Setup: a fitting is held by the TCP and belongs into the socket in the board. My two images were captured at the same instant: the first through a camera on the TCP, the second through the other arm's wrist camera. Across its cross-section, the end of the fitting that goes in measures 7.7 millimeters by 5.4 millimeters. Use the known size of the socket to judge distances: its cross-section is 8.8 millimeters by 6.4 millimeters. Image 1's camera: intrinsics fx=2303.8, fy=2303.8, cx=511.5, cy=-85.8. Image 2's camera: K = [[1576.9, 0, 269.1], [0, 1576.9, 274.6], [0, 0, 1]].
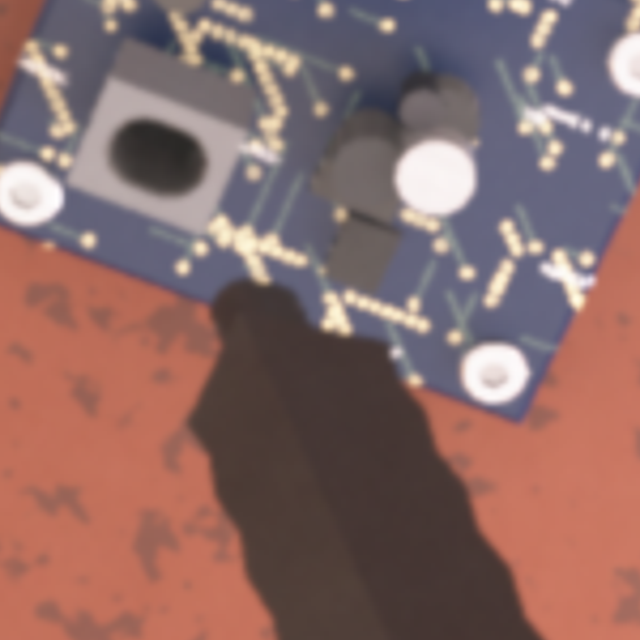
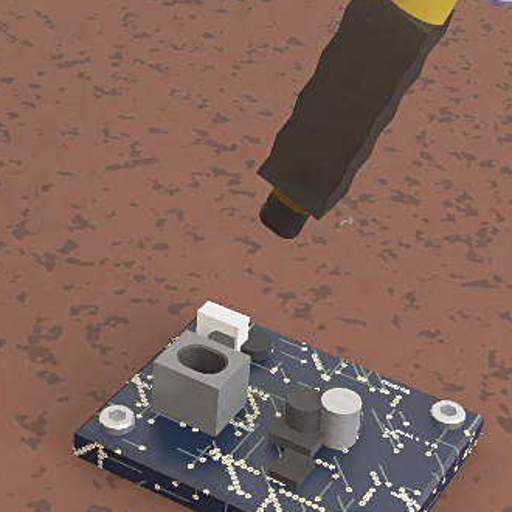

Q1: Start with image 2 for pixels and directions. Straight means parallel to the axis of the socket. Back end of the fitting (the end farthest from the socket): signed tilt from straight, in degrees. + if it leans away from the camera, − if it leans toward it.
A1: -10.3°
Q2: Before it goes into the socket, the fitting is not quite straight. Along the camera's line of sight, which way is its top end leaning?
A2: Toward the camera
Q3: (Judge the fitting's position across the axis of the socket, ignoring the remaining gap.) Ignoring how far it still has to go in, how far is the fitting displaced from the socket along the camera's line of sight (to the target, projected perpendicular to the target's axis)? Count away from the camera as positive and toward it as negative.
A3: -0.8 mm
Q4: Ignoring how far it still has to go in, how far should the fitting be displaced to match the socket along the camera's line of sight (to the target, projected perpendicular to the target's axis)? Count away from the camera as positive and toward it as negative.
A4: +0.8 mm
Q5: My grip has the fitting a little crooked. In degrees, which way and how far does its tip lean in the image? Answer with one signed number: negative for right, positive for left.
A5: 17.9°
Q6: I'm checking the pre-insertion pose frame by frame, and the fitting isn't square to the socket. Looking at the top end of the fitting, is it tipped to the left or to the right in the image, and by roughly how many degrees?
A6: To the right, about 17.9°
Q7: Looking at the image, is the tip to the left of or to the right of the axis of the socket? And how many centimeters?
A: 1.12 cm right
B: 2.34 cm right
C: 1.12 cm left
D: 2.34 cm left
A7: A
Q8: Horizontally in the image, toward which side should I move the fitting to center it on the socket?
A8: The left.
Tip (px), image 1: [254, 307]
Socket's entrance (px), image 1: [156, 157]
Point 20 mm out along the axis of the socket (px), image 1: [129, 249]
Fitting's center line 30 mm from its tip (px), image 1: [366, 550]
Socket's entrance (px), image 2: [202, 358]
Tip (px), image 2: [278, 223]
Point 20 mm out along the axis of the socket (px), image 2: [208, 268]
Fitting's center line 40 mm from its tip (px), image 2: [379, 49]
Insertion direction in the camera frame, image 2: [-0.08, 0.81, 0.58]
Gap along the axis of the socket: 3.10 cm
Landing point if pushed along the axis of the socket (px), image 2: [264, 366]
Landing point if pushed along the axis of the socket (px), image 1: [279, 157]
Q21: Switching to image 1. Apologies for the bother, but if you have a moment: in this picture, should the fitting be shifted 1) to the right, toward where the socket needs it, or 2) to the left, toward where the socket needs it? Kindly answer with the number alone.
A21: 2
